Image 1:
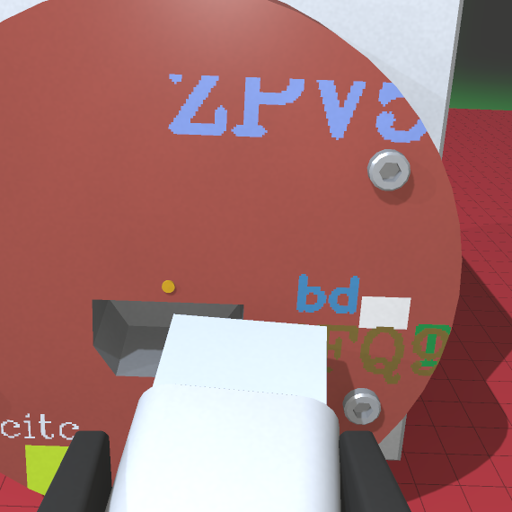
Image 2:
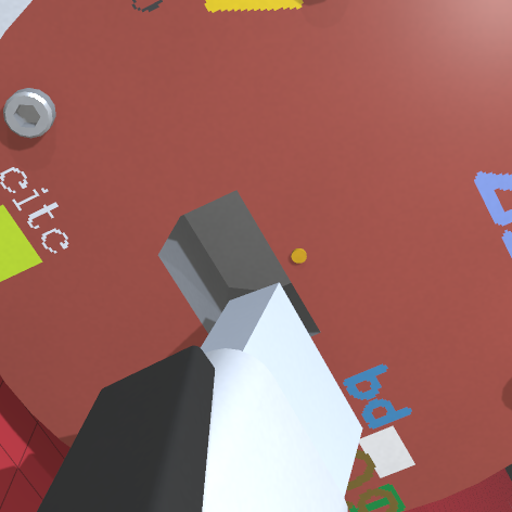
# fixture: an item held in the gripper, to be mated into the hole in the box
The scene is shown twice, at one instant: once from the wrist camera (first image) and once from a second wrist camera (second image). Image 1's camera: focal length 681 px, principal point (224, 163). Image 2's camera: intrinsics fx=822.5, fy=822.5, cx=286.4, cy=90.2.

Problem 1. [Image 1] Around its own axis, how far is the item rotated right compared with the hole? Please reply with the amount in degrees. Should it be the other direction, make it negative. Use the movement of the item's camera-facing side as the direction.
-2.2
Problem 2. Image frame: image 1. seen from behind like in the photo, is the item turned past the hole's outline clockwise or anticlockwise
anticlockwise
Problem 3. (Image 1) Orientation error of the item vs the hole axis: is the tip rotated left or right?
Right
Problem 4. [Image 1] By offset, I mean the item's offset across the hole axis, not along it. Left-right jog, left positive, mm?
13.0 mm
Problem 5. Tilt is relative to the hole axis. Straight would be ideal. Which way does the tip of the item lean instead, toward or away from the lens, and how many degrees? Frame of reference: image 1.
Toward the lens, 12.6°
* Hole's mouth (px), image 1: (167, 340)
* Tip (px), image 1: (249, 351)
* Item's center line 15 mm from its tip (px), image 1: (238, 429)
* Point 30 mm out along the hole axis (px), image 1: (147, 478)
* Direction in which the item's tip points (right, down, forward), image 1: [0.13, -0.48, 0.86]
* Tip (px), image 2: (280, 368)
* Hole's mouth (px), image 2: (234, 283)
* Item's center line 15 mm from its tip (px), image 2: (245, 447)
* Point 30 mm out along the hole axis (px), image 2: (210, 451)
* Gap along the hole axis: 2.5 mm
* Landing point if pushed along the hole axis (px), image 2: (280, 356)
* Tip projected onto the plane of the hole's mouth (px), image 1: (248, 342)
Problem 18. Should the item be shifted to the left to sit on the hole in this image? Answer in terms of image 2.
Yes
